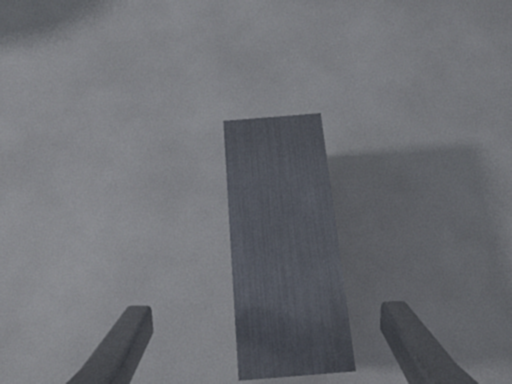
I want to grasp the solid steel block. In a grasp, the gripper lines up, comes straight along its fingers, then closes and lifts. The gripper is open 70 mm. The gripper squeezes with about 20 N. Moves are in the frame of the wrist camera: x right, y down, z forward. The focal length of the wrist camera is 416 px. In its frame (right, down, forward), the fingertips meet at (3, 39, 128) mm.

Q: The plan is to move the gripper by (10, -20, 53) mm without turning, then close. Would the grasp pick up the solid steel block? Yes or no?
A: Yes
